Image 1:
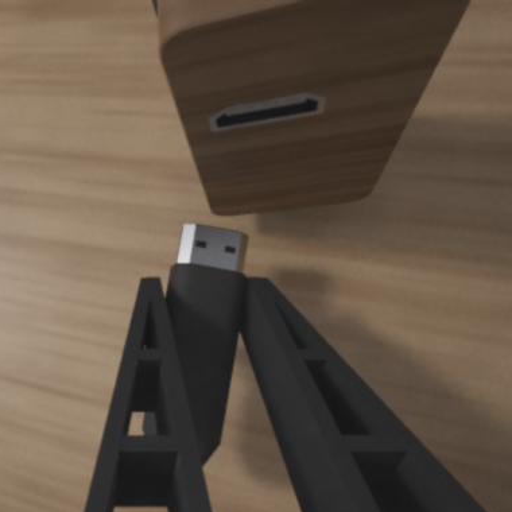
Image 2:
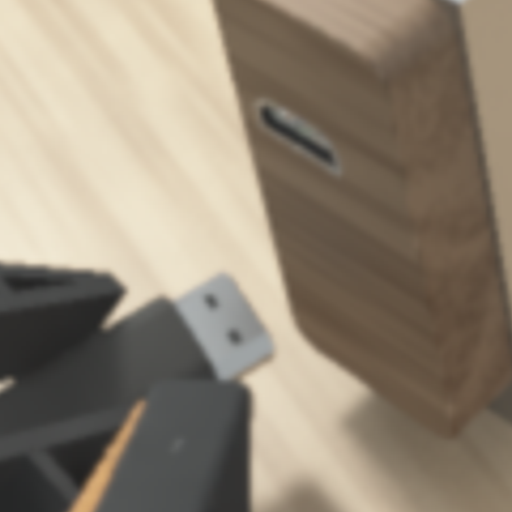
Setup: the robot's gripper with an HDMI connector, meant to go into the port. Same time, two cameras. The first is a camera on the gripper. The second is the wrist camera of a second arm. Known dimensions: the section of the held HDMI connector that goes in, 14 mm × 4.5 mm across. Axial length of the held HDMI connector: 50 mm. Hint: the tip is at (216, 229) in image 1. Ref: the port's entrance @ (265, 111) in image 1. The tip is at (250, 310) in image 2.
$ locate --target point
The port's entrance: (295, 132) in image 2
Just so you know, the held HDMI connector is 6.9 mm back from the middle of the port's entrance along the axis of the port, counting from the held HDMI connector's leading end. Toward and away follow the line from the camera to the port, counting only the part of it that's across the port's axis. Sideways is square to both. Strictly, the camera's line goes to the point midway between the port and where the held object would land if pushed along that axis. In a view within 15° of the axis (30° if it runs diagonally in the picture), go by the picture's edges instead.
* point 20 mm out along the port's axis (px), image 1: (272, 243)
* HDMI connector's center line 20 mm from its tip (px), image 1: (200, 321)
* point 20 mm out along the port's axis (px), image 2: (174, 227)
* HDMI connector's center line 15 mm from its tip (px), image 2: (153, 368)
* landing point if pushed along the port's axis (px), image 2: (287, 279)
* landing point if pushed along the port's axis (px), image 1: (215, 198)
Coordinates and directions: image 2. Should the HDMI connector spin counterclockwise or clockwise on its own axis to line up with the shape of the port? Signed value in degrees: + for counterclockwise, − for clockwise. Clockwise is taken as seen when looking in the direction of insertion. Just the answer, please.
20
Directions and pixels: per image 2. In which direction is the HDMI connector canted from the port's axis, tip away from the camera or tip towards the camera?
towards
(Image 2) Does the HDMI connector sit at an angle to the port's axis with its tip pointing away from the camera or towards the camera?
towards
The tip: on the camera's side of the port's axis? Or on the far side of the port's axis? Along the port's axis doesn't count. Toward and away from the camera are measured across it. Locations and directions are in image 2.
far side
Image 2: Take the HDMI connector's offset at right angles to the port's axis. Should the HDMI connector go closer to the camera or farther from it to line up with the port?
Closer
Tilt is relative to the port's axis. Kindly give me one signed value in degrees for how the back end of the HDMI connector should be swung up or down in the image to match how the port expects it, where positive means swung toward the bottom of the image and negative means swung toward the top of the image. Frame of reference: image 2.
+9°
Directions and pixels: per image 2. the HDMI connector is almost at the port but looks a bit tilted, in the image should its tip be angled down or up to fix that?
its tip should be angled up.
